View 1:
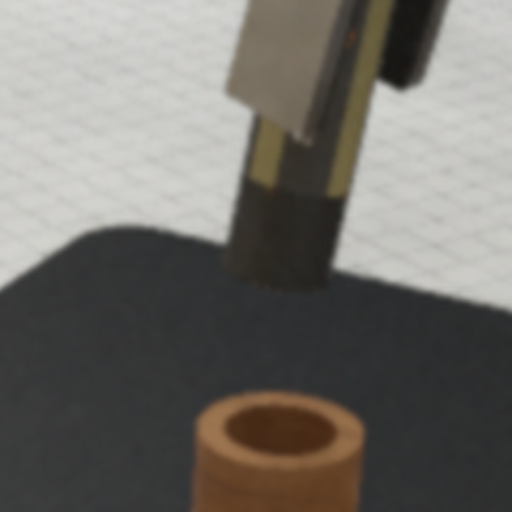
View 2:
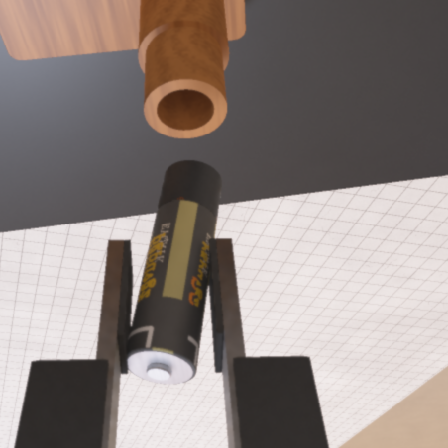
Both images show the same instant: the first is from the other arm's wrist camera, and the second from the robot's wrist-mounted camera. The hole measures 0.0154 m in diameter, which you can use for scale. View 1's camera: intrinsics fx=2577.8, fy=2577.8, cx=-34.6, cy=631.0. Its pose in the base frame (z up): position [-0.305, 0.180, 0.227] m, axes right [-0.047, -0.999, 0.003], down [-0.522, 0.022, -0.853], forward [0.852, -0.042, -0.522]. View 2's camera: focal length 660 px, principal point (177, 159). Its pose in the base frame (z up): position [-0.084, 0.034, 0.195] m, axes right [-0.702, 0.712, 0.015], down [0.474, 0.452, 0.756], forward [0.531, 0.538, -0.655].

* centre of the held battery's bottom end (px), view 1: (275, 274)
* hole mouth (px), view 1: (280, 429)
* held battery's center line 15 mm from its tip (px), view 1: (299, 163)
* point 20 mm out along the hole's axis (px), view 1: (290, 291)
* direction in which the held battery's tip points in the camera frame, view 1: [-0.15, 0.88, 0.45]
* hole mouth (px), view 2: (185, 110)
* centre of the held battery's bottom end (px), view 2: (193, 179)
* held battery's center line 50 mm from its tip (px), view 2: (159, 368)
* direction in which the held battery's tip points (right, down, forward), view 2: [0.15, -0.71, 0.69]
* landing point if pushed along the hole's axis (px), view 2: (190, 114)
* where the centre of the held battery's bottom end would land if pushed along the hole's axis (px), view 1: (264, 429)

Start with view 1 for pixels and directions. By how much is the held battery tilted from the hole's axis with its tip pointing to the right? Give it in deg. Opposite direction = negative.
-8

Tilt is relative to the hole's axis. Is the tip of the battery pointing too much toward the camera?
Yes

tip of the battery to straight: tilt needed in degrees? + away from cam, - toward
+6°

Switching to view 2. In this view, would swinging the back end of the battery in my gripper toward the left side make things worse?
Yes

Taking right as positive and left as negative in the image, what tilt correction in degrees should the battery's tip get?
-9°
